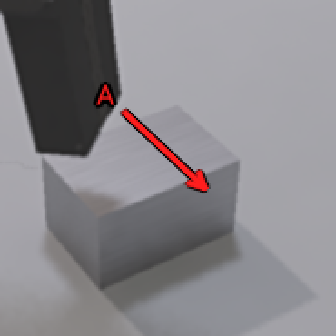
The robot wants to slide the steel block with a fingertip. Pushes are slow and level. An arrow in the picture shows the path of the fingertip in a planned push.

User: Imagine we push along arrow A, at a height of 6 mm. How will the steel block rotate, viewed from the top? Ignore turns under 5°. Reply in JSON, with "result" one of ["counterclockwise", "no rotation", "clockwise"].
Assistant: {"result": "clockwise"}
